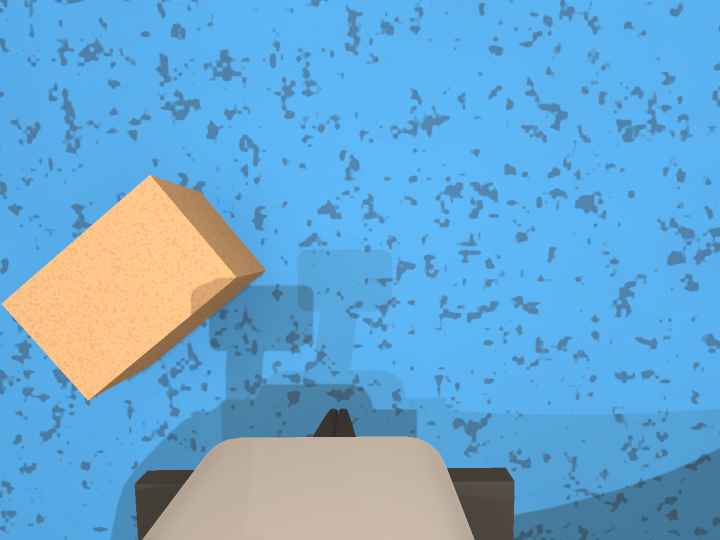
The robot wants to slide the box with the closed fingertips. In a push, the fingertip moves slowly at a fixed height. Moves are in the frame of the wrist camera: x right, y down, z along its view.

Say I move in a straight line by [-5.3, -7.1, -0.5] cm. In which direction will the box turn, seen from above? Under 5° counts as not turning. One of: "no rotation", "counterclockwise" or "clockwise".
counterclockwise

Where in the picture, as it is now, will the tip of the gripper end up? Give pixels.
[199, 236]

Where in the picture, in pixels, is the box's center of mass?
[150, 284]
